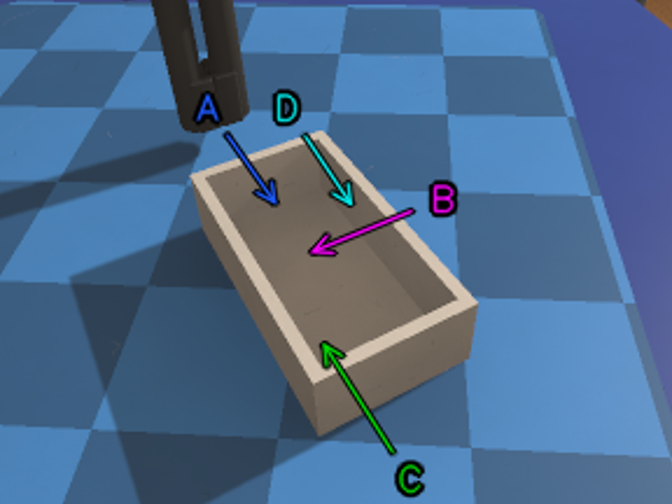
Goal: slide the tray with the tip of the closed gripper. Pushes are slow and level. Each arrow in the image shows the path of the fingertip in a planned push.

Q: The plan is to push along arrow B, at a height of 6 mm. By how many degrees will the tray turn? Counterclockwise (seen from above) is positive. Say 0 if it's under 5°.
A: 30
